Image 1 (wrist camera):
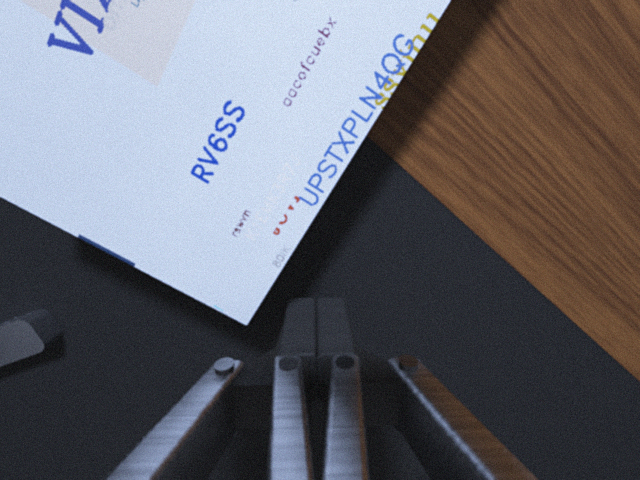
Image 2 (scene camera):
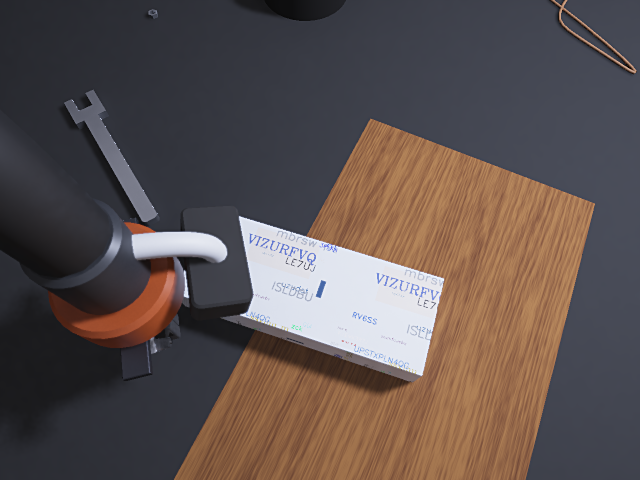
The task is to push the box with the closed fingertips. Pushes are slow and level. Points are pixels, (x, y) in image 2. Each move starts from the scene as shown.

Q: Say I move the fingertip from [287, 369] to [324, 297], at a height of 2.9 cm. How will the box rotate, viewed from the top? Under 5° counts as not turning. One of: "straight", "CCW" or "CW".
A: CCW

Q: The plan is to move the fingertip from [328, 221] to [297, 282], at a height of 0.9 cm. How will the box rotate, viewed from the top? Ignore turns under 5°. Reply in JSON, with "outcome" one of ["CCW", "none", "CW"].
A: {"outcome": "CCW"}

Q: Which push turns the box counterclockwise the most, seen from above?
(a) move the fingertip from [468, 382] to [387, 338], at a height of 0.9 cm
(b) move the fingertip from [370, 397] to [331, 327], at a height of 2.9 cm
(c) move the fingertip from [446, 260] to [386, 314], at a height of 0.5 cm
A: (b)
